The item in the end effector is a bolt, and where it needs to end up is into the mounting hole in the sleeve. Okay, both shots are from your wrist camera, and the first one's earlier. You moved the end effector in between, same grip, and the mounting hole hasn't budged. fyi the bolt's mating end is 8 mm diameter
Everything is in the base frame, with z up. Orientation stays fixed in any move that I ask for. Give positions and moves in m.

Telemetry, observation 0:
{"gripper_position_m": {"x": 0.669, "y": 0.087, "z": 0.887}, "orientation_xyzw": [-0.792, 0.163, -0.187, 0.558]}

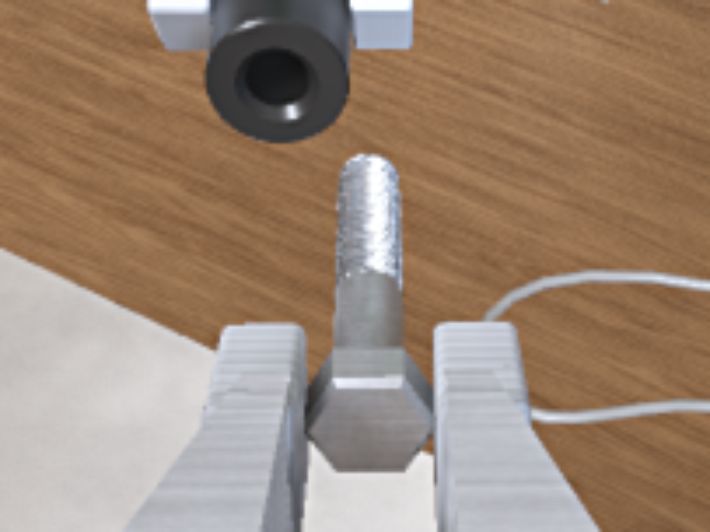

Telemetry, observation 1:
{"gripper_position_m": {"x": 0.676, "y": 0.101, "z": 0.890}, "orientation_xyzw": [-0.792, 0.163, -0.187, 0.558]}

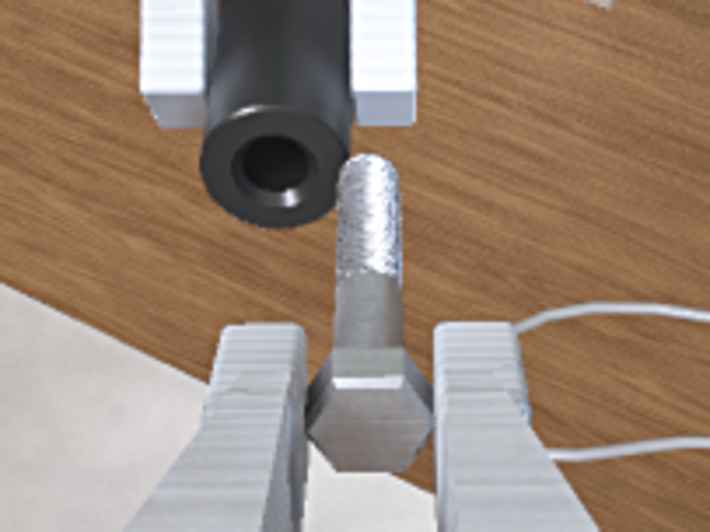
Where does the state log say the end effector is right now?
{"x": 0.676, "y": 0.101, "z": 0.890}

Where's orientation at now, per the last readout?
[-0.792, 0.163, -0.187, 0.558]

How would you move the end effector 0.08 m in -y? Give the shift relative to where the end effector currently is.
{"x": 0.000, "y": -0.080, "z": 0.000}

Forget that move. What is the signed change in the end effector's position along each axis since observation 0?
{"x": 0.007, "y": 0.014, "z": 0.003}
